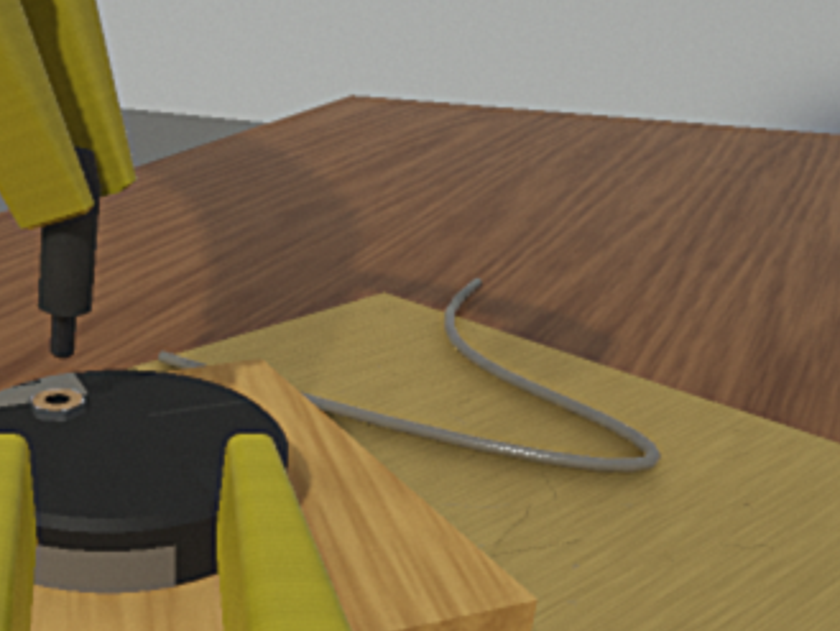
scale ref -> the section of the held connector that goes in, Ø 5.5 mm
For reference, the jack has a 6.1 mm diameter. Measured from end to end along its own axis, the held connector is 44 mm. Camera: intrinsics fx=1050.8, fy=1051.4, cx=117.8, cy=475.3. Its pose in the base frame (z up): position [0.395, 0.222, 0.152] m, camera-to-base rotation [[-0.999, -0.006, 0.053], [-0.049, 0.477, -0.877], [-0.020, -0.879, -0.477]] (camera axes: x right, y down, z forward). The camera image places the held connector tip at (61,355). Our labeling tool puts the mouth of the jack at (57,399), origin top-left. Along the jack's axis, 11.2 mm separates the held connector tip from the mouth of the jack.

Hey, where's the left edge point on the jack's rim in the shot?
(44,399)

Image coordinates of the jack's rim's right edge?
(70,398)

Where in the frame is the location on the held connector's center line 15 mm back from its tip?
(65,289)

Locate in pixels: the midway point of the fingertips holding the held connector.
(80,208)

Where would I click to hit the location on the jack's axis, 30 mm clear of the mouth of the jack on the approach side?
(50,270)

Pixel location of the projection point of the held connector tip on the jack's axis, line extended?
(55,353)

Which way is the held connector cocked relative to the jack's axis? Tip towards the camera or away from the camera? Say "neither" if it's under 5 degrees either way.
neither

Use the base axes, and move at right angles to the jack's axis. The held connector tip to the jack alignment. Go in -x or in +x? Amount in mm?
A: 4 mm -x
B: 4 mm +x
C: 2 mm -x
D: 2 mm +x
D

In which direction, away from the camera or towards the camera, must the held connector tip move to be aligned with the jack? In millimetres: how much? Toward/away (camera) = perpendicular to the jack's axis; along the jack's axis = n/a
2 mm away

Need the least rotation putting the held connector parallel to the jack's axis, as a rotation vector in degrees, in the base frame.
[-1, 6, 0]

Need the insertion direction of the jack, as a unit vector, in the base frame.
[0.00, 0.00, -1.00]

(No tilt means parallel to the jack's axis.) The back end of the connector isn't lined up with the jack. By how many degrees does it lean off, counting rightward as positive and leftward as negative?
+6°

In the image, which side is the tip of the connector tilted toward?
Left
